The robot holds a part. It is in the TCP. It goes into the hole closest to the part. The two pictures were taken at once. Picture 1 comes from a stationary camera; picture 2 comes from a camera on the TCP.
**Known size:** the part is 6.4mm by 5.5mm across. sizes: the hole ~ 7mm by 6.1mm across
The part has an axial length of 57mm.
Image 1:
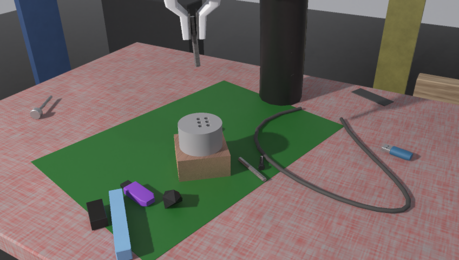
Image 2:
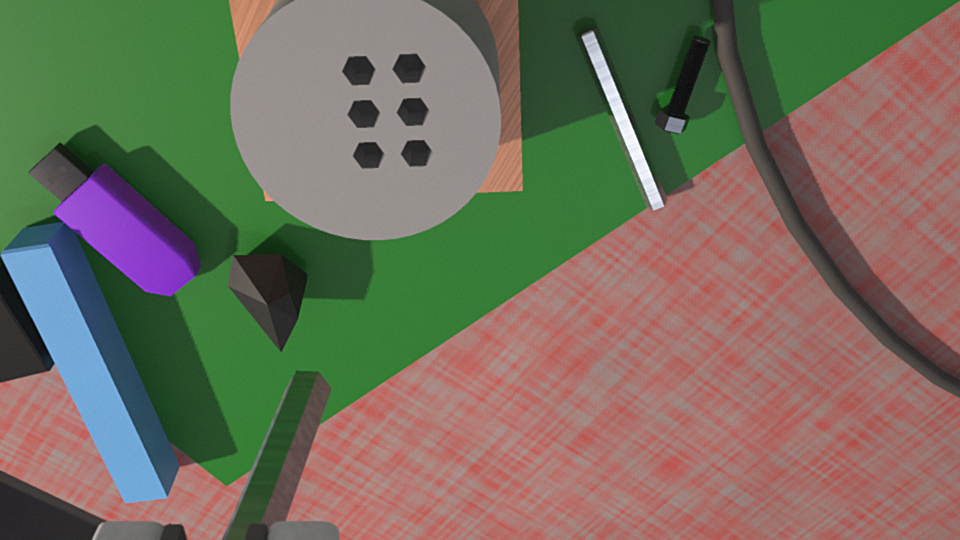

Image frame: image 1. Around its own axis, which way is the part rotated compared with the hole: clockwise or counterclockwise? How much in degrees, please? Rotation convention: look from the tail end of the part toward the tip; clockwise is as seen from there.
2.7 degrees clockwise

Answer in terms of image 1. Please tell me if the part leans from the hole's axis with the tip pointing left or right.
Right

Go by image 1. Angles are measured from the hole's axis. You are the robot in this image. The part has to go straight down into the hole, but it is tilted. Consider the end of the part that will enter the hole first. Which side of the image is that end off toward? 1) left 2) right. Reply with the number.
2

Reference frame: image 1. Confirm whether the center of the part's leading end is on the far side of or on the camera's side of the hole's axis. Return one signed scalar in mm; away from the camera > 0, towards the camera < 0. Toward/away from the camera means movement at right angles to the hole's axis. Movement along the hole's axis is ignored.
0

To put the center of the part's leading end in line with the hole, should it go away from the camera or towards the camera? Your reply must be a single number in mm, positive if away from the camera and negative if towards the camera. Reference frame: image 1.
0

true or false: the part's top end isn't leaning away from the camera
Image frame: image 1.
false

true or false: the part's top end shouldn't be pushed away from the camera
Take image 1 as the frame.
true

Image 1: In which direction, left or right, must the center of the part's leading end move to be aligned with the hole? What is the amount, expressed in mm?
0 mm
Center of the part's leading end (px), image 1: (197, 66)
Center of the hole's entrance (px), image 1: (200, 125)
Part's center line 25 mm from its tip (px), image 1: (195, 45)
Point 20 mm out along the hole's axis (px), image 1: (199, 111)
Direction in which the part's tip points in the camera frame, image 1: [0.07, 0.88, 0.46]
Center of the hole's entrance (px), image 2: (368, 155)
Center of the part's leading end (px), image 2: (309, 386)
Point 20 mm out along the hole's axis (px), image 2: (358, 197)
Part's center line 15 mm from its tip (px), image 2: (283, 455)
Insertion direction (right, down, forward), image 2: [0.00, -0.51, 0.86]
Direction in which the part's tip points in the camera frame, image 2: [0.06, -0.47, 0.88]
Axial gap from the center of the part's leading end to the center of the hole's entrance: 79 mm
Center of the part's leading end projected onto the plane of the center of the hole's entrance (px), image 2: (368, 155)
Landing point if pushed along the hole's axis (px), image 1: (200, 125)

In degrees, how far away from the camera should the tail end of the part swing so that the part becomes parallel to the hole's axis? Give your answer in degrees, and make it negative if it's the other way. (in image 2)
1.8

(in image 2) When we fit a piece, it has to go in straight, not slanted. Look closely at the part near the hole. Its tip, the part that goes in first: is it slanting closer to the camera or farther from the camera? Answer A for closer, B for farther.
B
